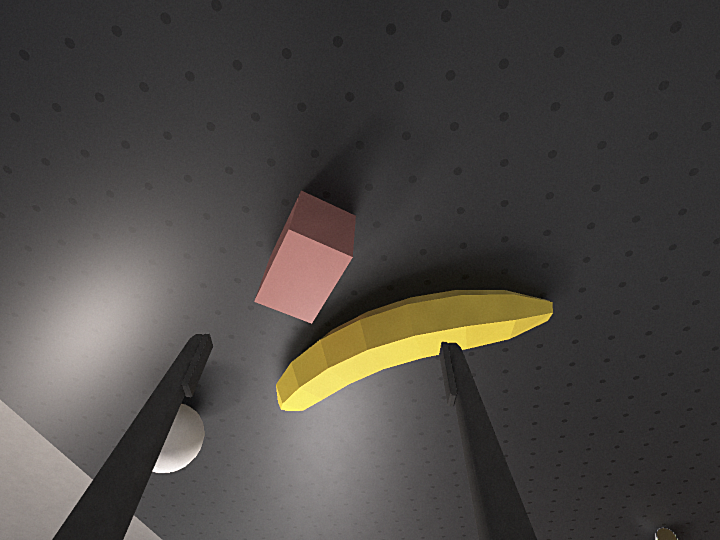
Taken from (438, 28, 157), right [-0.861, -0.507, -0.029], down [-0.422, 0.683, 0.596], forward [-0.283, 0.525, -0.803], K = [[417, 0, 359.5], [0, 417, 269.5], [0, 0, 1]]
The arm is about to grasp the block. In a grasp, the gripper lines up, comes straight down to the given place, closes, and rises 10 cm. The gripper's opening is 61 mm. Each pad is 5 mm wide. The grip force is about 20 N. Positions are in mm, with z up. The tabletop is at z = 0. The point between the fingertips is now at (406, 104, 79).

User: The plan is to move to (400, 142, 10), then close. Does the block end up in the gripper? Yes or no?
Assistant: No

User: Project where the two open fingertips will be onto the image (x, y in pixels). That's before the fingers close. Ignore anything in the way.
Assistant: (246, 283) and (381, 287)

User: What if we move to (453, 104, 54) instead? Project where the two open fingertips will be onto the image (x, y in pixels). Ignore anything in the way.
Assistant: (81, 211) and (294, 218)

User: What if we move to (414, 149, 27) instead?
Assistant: (197, 304) and (342, 309)

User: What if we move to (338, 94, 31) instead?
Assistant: (424, 298) and (580, 303)

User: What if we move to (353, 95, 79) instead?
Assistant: (394, 388) and (604, 395)
